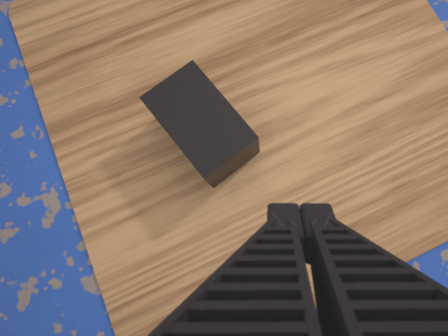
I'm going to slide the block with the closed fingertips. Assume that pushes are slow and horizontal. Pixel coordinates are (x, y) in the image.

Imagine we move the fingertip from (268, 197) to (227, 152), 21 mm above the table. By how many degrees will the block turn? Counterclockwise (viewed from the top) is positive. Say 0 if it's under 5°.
0
